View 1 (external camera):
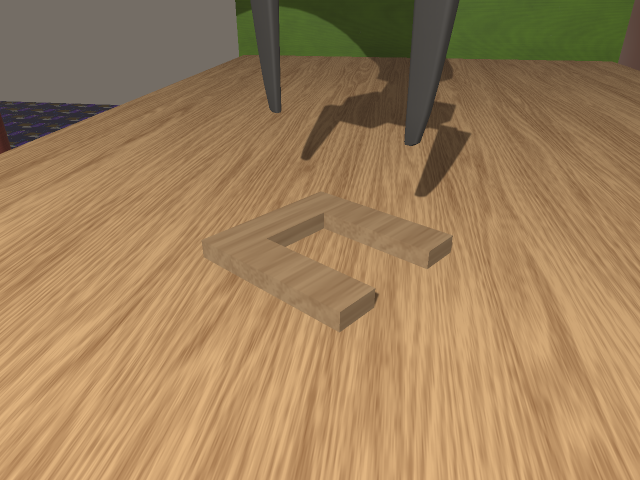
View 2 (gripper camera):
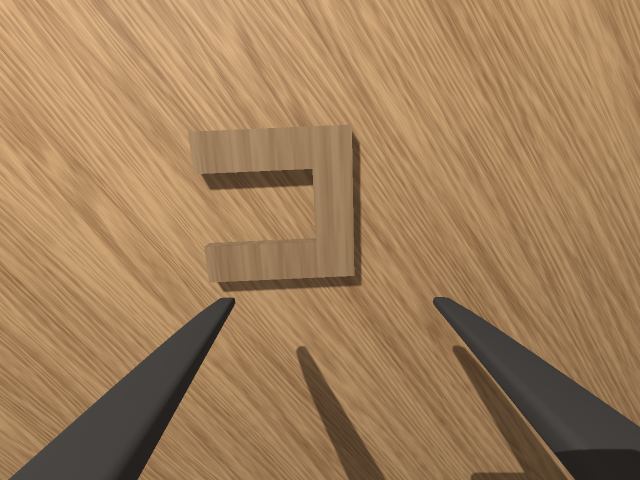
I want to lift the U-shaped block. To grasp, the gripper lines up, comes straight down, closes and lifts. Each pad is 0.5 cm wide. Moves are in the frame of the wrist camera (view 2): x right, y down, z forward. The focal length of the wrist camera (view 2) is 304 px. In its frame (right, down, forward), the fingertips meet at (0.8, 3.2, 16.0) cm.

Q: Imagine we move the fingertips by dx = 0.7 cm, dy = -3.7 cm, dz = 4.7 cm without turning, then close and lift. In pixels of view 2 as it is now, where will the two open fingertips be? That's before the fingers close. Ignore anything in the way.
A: (264, 232) and (417, 232)

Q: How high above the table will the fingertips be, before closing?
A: 0.4 cm

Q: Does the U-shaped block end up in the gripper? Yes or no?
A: Yes
